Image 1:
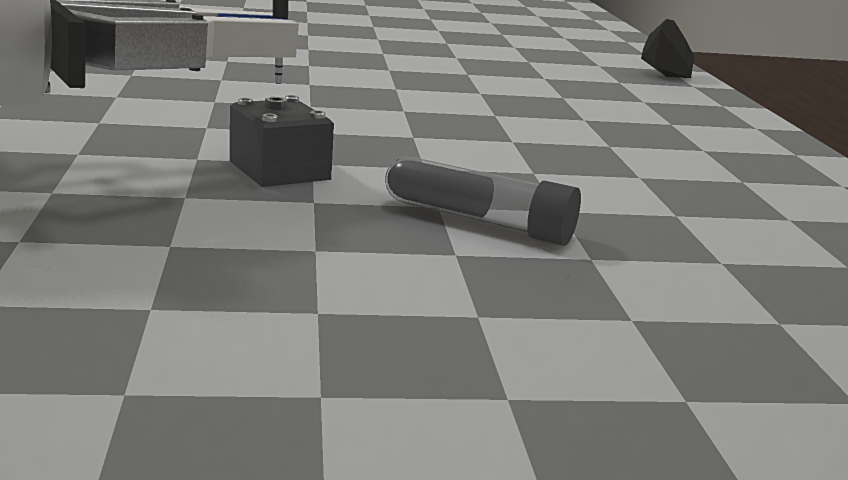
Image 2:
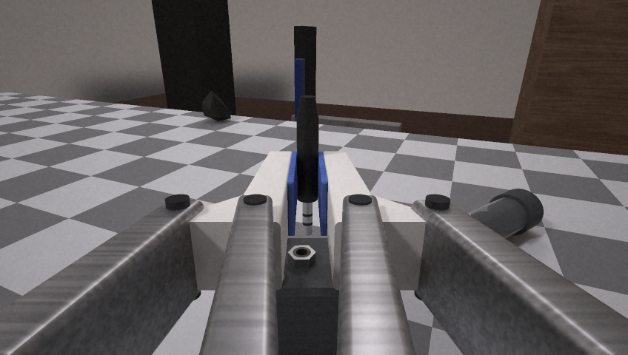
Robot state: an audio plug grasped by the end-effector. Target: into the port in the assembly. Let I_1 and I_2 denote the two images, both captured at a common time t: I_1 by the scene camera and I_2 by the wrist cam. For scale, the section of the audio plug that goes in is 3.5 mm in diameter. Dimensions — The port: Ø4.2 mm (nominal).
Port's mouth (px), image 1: (276, 99)
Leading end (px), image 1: (278, 83)
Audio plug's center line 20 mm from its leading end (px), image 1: (279, 39)
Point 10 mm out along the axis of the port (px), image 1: (277, 77)
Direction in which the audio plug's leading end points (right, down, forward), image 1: [-0.08, 0.93, 0.37]
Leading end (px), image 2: (307, 233)
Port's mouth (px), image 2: (301, 252)
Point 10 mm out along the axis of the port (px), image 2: (301, 228)
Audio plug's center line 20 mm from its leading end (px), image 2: (307, 182)
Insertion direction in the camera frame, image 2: [0.00, 0.93, 0.38]
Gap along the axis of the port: 7.8 mm
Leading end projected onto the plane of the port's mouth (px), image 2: (307, 252)
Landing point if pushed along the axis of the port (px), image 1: (277, 100)
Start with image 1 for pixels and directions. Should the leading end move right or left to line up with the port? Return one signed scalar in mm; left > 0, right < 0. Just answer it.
+0.7
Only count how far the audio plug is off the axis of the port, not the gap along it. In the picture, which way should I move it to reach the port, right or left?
left
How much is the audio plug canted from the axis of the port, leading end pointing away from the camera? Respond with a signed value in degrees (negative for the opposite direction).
0
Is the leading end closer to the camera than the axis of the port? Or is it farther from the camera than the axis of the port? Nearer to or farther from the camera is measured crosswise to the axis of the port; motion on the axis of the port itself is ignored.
Closer
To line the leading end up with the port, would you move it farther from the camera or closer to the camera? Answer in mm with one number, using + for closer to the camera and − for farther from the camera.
-1.9
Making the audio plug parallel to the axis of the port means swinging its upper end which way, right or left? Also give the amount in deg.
0 degrees
